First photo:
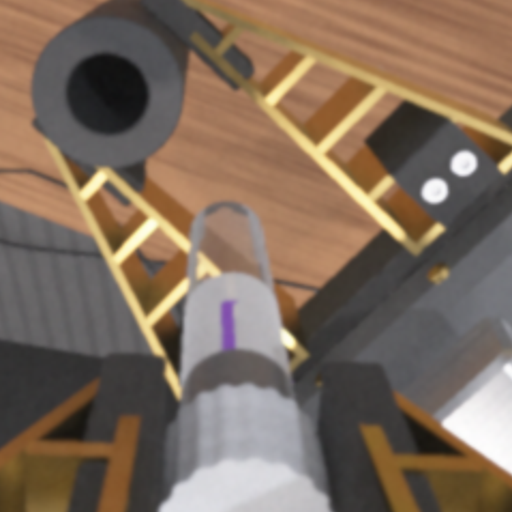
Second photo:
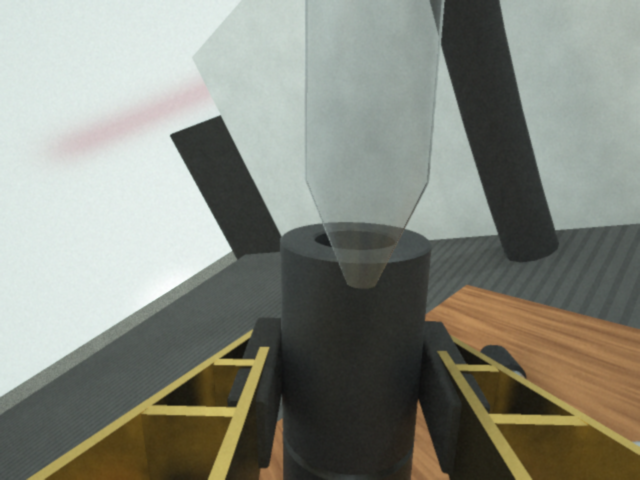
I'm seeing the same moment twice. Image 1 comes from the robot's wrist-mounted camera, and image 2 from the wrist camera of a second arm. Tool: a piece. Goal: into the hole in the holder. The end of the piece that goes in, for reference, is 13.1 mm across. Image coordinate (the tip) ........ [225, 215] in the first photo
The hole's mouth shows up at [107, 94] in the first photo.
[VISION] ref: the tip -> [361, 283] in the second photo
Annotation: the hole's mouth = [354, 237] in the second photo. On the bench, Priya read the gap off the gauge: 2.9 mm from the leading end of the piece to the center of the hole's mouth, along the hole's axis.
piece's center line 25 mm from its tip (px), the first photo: [228, 263]
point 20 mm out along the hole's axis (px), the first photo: [93, 116]
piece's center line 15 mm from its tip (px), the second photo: [367, 148]
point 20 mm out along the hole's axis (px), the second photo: [358, 129]
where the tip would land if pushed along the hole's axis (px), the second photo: [360, 307]
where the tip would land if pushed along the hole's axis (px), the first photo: [224, 210]
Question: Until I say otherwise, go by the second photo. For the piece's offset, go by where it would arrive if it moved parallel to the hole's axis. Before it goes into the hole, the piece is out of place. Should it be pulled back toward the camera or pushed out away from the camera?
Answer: Pushed out
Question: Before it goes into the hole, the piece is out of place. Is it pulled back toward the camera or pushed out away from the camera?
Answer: Pulled back
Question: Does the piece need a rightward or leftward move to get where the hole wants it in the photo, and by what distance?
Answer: Leftward, 1.2 mm
